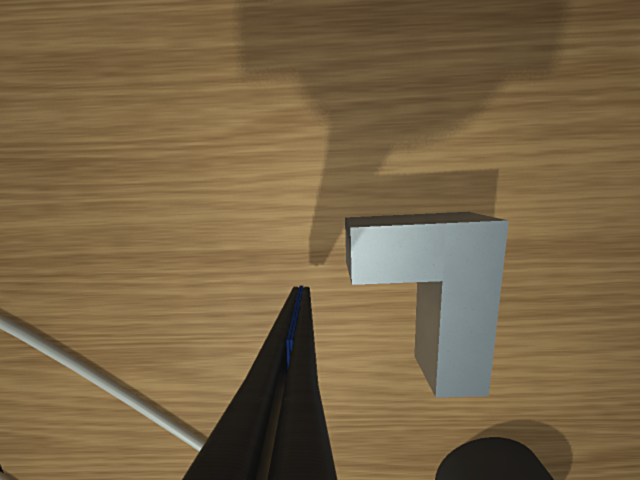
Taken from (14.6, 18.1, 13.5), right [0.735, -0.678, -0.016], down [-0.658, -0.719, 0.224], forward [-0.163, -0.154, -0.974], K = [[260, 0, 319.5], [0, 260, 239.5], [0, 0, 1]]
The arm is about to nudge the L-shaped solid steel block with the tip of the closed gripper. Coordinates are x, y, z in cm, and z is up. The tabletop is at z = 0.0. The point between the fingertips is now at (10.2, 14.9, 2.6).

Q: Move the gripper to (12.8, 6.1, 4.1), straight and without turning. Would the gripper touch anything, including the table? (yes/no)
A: no

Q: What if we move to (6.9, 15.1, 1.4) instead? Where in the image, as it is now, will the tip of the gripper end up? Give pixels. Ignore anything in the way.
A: (254, 328)
